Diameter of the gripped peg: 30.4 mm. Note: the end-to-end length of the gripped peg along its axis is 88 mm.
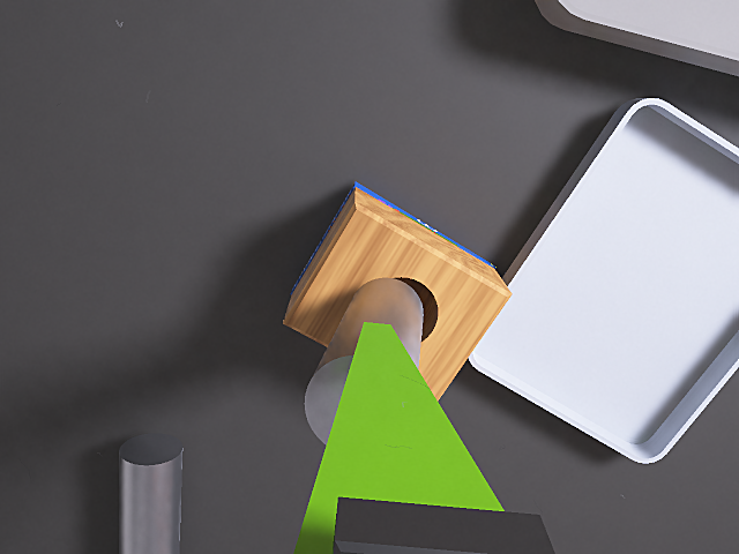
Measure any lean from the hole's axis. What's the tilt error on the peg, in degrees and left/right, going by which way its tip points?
7° right
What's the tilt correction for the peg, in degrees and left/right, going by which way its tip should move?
7° left
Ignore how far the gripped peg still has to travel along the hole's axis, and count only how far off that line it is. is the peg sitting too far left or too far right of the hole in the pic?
too far left
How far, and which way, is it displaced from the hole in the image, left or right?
5.7 mm left
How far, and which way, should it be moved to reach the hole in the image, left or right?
5.7 mm right
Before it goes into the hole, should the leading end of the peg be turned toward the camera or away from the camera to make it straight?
toward
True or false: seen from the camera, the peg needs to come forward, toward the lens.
False
